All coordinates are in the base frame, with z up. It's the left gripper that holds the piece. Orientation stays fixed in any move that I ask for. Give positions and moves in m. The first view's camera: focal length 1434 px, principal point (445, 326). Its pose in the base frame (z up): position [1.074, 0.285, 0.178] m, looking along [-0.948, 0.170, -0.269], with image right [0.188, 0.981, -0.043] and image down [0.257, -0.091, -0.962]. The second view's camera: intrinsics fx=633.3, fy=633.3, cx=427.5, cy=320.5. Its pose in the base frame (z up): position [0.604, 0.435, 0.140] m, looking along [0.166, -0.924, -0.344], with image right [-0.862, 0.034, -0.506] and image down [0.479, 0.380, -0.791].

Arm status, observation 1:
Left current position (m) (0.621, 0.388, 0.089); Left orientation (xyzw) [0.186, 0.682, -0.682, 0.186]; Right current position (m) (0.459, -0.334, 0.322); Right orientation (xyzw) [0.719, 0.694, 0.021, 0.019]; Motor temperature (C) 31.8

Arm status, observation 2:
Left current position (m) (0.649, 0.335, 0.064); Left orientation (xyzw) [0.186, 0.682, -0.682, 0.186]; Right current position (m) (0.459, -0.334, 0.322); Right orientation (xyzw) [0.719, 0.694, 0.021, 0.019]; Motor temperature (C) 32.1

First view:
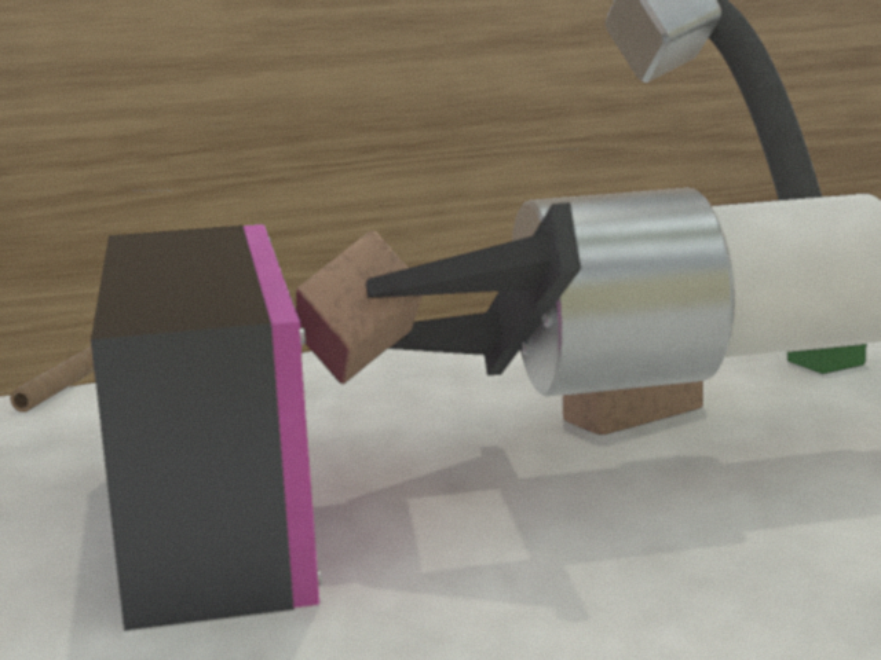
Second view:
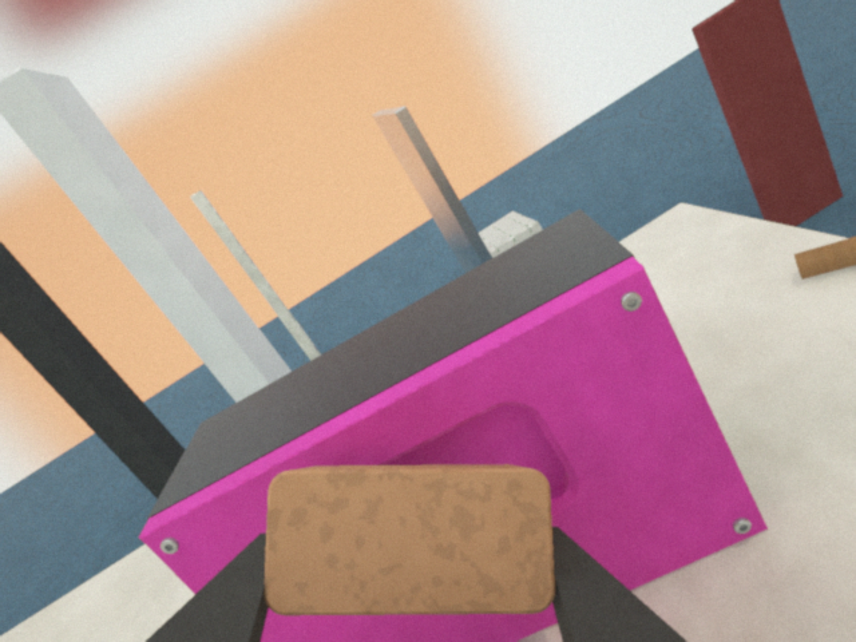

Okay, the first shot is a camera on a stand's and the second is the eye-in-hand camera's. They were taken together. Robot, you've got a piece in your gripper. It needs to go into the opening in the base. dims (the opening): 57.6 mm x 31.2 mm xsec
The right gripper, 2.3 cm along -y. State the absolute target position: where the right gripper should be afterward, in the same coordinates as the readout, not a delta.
(0.459, -0.357, 0.322)
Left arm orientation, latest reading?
[0.186, 0.682, -0.682, 0.186]
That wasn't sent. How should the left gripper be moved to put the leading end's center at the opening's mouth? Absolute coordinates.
(0.644, 0.325, 0.057)
